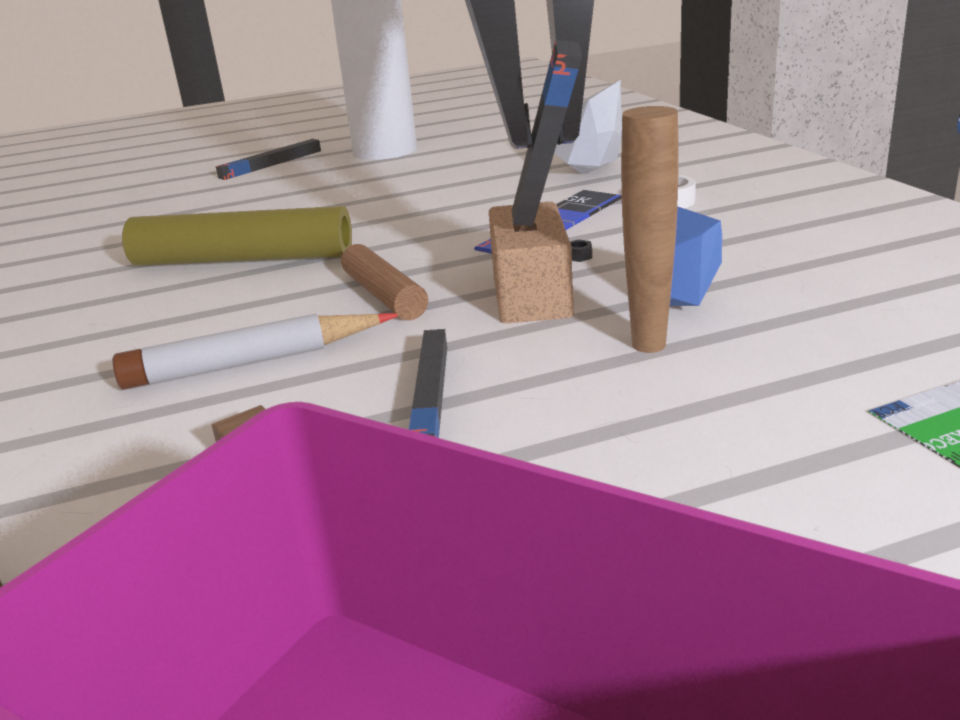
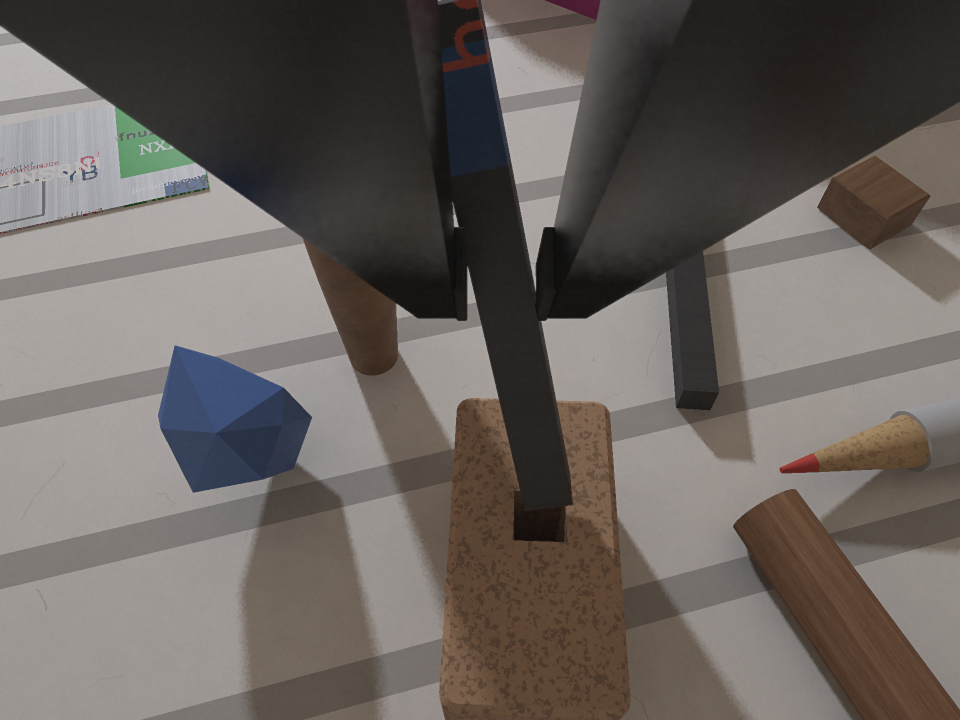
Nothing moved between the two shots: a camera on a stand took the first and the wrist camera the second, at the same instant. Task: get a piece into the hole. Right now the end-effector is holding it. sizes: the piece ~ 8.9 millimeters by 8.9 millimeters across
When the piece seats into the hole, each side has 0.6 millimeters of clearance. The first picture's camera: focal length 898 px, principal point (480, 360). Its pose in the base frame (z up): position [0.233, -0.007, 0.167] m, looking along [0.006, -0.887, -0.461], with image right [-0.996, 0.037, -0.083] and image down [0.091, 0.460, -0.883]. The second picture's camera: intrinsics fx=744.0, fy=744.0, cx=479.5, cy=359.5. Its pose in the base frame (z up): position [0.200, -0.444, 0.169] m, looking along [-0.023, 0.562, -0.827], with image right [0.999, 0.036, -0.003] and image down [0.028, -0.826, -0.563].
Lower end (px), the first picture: (522, 218)
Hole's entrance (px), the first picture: (525, 227)
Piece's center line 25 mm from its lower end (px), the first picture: (534, 175)
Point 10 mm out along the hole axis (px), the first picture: (523, 205)
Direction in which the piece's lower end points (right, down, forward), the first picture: [-0.16, 0.60, 0.78]
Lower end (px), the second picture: (548, 492)
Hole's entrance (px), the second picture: (540, 515)
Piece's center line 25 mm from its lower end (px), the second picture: (524, 381)
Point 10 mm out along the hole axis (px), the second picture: (543, 494)
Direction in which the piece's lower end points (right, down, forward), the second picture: [0.21, 0.85, 0.48]
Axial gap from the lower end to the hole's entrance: 5 mm
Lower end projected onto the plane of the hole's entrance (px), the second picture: (546, 503)
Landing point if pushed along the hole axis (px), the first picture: (522, 229)

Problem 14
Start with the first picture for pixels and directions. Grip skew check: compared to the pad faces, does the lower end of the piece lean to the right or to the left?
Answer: Left

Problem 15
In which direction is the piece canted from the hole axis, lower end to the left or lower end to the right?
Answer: Left

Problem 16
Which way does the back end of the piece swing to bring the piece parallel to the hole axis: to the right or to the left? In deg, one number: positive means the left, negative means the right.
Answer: 14

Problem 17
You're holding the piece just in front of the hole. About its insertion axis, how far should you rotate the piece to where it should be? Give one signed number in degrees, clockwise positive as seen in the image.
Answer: +2°

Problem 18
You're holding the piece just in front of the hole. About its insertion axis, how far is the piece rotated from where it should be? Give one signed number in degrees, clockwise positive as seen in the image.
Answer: -2°

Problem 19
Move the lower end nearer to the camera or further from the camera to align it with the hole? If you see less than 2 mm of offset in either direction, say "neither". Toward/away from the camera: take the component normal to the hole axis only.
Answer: Further

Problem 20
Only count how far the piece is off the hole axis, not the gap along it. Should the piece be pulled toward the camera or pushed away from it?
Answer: pushed

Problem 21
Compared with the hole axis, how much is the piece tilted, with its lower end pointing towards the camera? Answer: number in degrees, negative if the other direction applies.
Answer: -25

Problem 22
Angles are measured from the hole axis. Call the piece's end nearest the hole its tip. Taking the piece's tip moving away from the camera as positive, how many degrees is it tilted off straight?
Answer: 25°
